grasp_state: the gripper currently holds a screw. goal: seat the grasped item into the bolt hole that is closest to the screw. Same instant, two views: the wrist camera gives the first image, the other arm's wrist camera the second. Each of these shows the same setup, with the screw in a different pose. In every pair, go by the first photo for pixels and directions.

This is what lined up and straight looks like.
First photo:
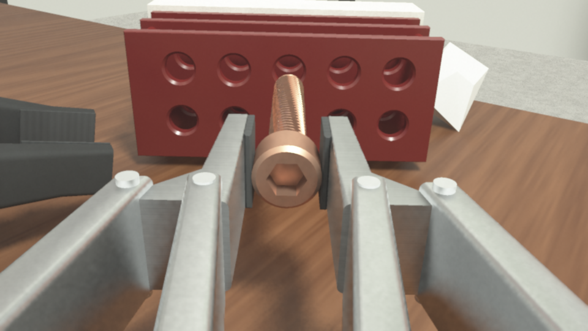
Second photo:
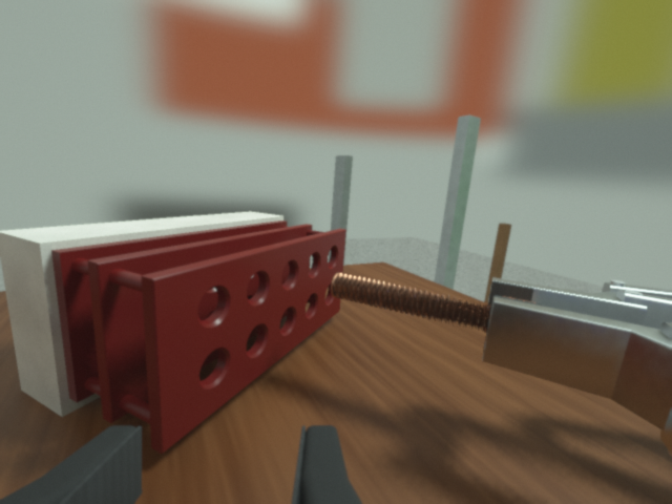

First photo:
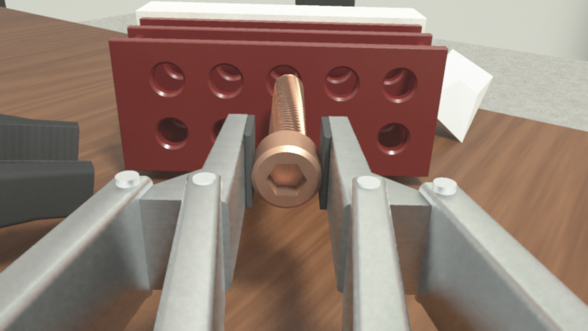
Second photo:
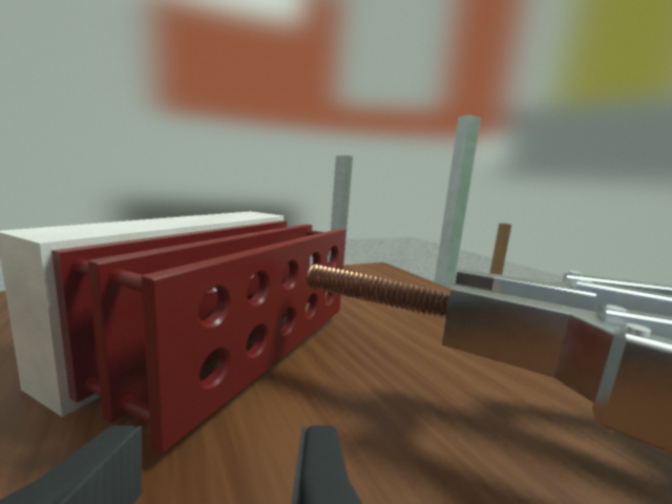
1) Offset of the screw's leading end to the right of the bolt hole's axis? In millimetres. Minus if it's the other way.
2.1
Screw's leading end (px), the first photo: (288, 88)
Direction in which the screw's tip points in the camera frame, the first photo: [0.00, -0.44, 0.90]
